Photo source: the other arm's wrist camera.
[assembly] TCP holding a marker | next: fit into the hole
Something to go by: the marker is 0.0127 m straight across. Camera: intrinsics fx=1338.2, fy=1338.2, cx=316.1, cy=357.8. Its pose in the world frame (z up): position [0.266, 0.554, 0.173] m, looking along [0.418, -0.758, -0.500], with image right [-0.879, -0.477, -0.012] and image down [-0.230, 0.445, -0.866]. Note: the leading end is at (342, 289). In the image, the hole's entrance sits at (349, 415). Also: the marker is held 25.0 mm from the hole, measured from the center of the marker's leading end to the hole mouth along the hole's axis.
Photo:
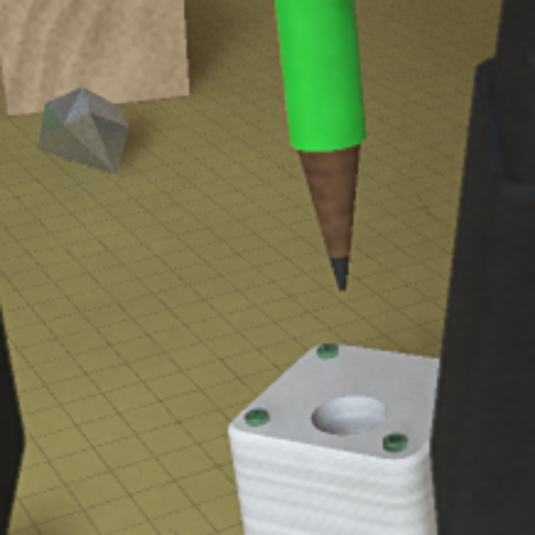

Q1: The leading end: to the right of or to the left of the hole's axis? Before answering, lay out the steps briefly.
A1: Leading end at (342, 289), hole at (349, 415)
Gap along the axis ≈ 25.0 mm
Pushed straight in, it lands at (356, 414)
Its miss has a component of 6.7 px to the right
Scale that way ≈ 5.48 px/mm
Offset = 6.7 / 5.48 = 1.2 mm
Answer: right
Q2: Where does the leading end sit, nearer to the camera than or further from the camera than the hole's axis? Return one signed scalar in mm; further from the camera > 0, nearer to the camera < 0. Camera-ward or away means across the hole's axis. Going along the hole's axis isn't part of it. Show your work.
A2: Leading end at (342, 289), hole at (349, 415)
Gap along the axis ≈ 25.0 mm
Pushed straight in, it lands at (356, 414)
Its miss has a component of 0.1 px further from the camera
Scale that way ≈ 2.7 px/mm
Offset = 0.1 / 2.7 = 0.0 mm
Answer: 0.0
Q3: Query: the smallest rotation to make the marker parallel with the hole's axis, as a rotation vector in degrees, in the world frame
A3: [-2, 0, 0]
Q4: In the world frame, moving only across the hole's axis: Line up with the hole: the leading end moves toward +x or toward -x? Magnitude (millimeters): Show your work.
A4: Move to the right ≈ -1.2 mm, along [-0.86, -0.51, 0.09]
Move further from the camera ≈ 0.0 mm, along [0.50, -0.86, -0.05]
x: -1.2 × -0.86 + 0.0 × 0.5 = 1.0 mm
Answer: +x, 1.0 mm
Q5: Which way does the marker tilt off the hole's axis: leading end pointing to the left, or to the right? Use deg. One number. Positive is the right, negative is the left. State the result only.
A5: -1
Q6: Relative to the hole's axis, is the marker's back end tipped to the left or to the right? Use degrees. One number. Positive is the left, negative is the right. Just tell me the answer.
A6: -1
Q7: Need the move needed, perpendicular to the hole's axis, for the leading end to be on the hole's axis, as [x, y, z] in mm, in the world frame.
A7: [1.0, 0.7, -0.1]
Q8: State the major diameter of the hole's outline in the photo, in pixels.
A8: 77 px
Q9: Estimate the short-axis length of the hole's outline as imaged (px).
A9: 38 px
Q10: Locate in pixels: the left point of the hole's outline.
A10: (310, 419)
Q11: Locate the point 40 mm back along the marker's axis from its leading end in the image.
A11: (320, 61)
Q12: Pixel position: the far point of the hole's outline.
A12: (347, 396)
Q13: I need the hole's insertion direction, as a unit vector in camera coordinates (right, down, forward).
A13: [0.11, 0.89, 0.45]
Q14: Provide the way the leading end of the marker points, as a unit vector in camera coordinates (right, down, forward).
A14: [0.10, 0.90, 0.43]
